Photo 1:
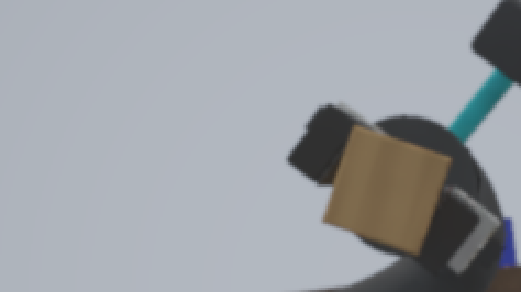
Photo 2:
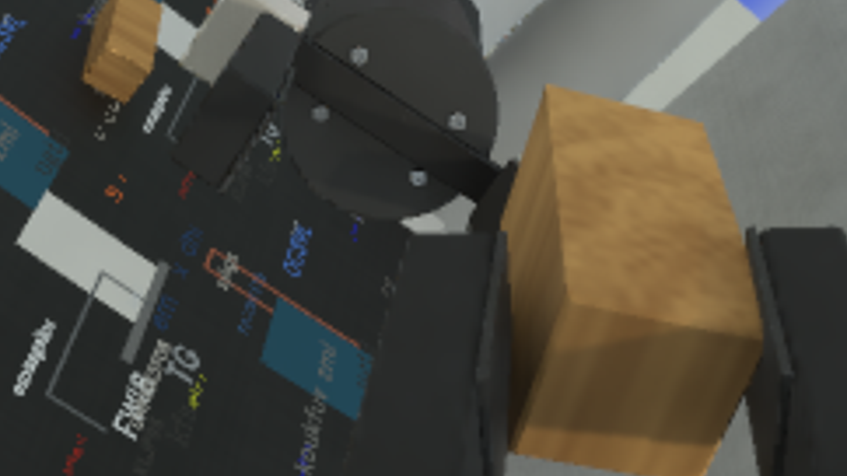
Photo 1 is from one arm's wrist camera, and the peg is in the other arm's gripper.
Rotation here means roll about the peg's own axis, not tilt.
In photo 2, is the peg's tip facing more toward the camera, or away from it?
Away
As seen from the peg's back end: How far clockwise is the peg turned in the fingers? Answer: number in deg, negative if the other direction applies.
18
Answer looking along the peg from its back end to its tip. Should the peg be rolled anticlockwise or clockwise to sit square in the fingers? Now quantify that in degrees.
Anticlockwise, 18°
